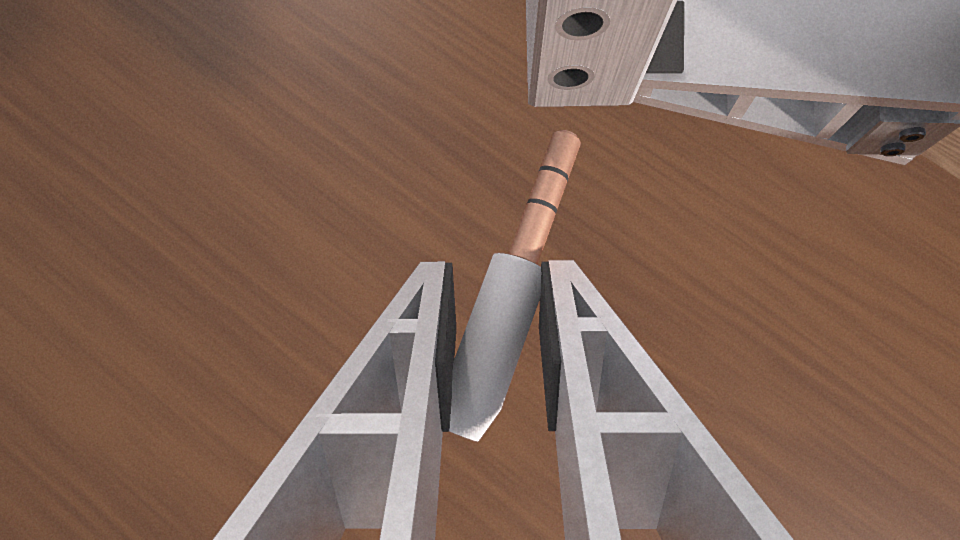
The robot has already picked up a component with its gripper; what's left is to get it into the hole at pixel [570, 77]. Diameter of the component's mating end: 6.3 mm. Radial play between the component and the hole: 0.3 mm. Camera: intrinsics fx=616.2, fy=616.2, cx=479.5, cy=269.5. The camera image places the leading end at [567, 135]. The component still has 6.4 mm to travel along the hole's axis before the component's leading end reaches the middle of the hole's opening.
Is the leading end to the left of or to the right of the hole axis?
Left

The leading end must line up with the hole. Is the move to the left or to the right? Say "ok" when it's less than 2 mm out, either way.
ok

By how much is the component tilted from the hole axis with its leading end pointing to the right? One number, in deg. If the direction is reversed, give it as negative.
20.3

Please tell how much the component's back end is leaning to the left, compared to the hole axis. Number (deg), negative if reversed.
20.3

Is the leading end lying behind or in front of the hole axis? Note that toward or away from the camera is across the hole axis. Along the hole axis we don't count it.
Behind

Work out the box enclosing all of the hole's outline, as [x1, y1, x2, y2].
[553, 68, 588, 86]

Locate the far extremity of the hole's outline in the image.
[571, 86]

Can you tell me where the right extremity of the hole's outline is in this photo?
[588, 76]

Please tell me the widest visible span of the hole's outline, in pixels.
36

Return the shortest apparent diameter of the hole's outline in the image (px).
18

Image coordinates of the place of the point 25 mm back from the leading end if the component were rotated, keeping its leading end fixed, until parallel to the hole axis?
[572, 249]

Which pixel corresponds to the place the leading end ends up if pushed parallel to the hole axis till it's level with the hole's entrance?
[566, 107]
